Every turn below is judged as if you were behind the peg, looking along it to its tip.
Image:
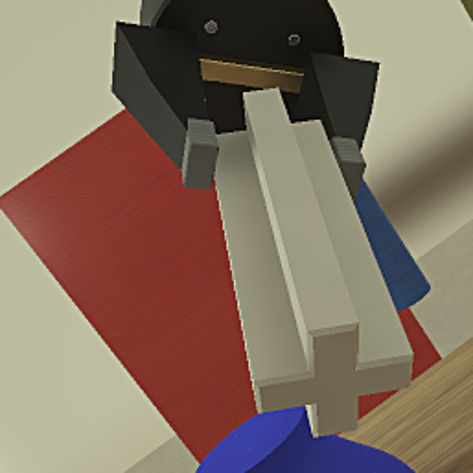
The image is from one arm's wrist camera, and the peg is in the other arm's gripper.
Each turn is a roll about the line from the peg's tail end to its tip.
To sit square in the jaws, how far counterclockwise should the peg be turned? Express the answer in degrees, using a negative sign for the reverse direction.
16.7

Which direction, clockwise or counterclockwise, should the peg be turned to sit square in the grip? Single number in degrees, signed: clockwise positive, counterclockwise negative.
-16.7
